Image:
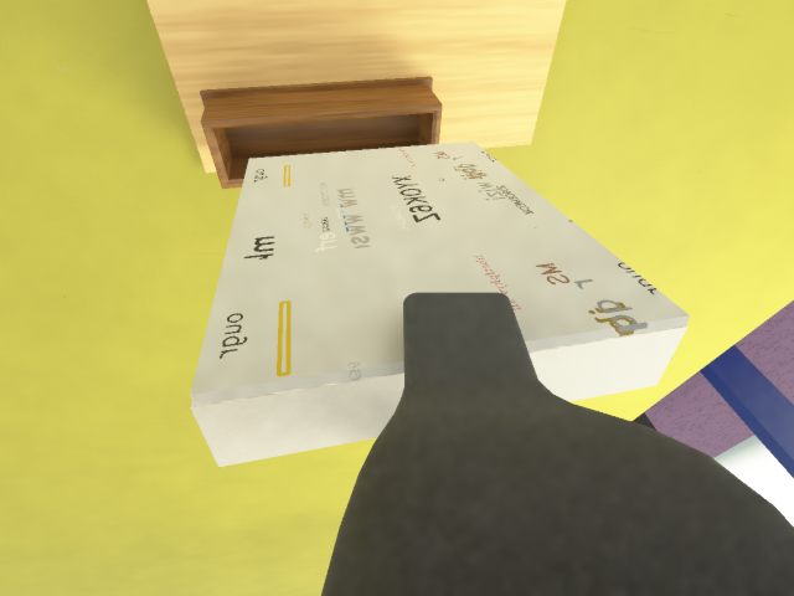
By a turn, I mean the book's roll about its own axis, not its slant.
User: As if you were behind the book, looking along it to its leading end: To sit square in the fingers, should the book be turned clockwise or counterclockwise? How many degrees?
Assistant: 1 degree clockwise

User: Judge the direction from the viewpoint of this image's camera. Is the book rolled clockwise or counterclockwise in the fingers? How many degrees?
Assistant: 1 degree counterclockwise
